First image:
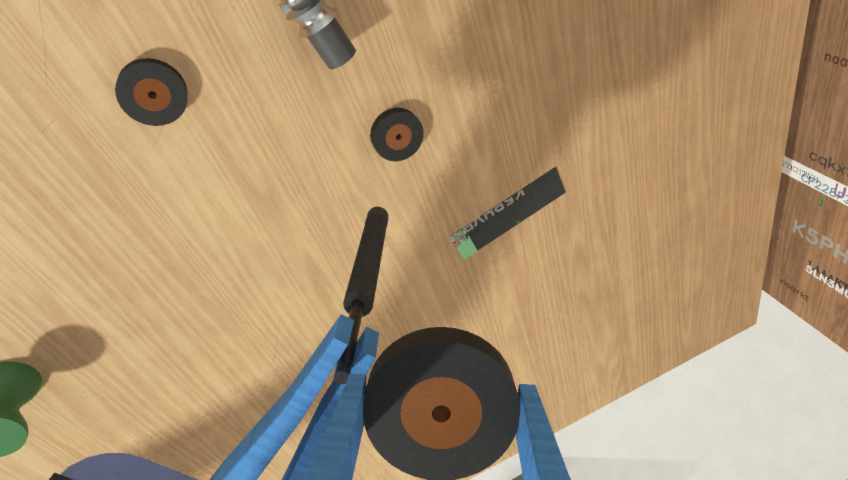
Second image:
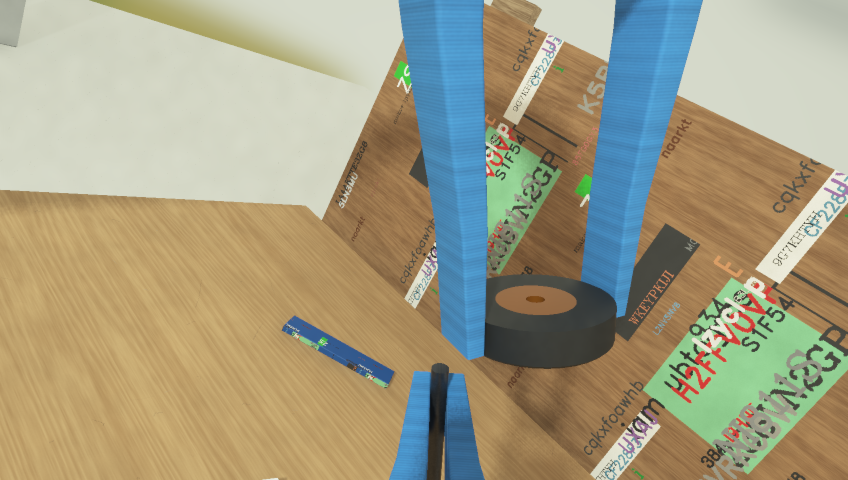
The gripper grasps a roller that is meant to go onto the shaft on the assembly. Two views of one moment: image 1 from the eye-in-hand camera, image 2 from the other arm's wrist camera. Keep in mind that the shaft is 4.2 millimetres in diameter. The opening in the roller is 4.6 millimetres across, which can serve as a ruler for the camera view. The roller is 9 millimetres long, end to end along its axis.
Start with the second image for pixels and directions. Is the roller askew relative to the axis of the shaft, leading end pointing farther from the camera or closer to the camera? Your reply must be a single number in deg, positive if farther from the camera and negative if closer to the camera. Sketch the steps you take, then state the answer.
If it were straight, the roller would be seen about 60° from end-on
It's seen about 65° from end-on
Its back end leans 65 - 60 = 5° farther from the camera, so its leading end points closer to the camera
Final answer: -5

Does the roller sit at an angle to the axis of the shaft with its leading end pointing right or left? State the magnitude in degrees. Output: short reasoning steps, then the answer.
Leading end at [534, 333]
10 mm back along its center line: [535, 295]
If it were straight, that would be at [539, 297]
The difference has a component of 3.8 px left
At about 4.18 px/mm, that's 3.8 / 4.18 = 0.9 mm
Its back end leans asin(0.9 / 10) = 5° that way, so its leading end points right
Final answer: 5 deg right

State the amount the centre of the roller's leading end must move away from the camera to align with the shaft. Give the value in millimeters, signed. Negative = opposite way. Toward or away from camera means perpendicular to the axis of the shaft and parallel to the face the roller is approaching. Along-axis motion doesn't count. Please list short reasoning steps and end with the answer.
The second image: leading end at [534, 333], shaft at [440, 368]
The first image: leading end at [440, 393], shaft at [341, 377]
Let g be the gap along the axis, d the offset away from the second image's camera, and s the offset to the right in the second image
s ≈ 21.6 mm
In the second image it looks 10.3 mm out along the axis: 0.83 g + 0.56 d - 0.06 s = 10.3
In the first image it looks -0.9 mm out along the axis: 0.61 g - 0.73 d + 0.32 s = -0.9
Solving: g = 4.3 mm, d = 14.3 mm
Final answer: -14.3
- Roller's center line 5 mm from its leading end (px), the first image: [441, 404]
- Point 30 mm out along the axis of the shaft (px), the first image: [321, 465]
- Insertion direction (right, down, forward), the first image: [0.00, -0.38, 0.93]
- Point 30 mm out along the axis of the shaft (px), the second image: [448, 249]
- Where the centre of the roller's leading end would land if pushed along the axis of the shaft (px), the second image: [532, 347]
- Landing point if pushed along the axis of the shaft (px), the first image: [440, 383]
